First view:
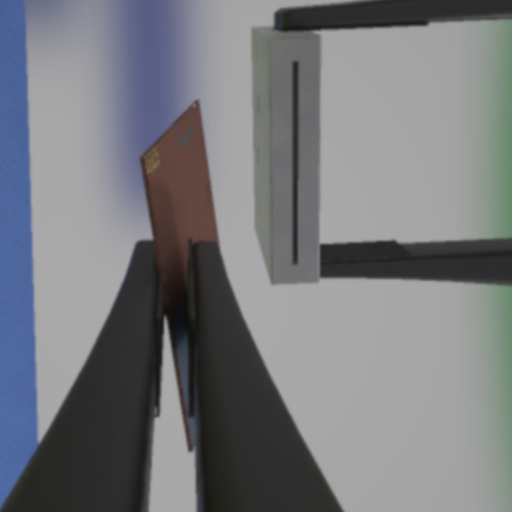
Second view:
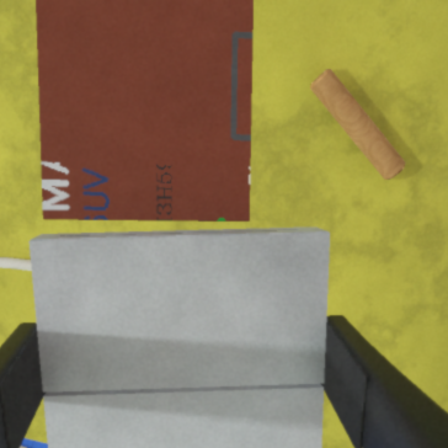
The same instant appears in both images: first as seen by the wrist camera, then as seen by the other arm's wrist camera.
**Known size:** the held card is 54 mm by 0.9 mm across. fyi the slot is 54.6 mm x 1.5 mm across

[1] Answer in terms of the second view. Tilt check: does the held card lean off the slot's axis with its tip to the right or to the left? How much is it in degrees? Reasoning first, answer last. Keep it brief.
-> Tip at (148, 220)
50 mm back along its center line: (146, 14)
If it were straight, that would be at (139, 7)
The difference has a component of 6.3 px to the right
At about 4.1 px/mm, that's 6.3 / 4.1 = 1.5 mm
Its back end leans asin(1.5 / 50) = 2° that way, so its tip points to the left
Answer: 2° left
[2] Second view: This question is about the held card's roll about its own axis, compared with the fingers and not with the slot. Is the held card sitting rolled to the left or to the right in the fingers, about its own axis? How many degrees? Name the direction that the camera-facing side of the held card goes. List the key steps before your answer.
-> Across its tip, its midline runs from (48, 219) to (244, 221)
Square in the fingers, that would run from (51, 220) to (246, 220)
So it's rolled about 10° to the right
Answer: 10° right
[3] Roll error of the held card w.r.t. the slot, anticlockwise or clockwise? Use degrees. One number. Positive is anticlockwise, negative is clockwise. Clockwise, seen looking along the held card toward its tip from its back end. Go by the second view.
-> 6
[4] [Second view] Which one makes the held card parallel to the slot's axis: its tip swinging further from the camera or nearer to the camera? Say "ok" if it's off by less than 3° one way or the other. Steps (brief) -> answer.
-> If it were straight, the held card would be seen about 86° from end-on
It's seen about 93° from end-on
Its back end leans 93 - 86 = 7° further from the camera, so its tip points nearer to the camera
Answer: further
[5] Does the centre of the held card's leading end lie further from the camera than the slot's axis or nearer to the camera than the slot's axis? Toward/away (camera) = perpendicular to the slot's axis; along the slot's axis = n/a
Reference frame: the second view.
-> further
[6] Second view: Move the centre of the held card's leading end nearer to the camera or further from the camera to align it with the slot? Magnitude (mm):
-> 22.5 mm nearer
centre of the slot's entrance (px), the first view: (295, 167)
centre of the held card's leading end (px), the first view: (211, 201)
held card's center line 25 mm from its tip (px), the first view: (202, 224)
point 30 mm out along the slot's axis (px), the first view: (312, 194)
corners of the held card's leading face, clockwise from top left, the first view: (196, 105), (200, 104), (226, 291), (223, 291)
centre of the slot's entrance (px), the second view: (179, 232)
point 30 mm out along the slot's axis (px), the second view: (176, 91)
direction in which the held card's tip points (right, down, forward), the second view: [0.00, 0.99, 0.17]
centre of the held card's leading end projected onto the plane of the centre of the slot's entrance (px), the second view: (148, 225)
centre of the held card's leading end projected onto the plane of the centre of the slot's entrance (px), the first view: (211, 200)
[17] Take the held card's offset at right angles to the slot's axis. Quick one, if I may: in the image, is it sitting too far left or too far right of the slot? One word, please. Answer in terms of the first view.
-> left
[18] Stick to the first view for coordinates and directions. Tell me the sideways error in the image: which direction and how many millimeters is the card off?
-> Left, 22.0 mm
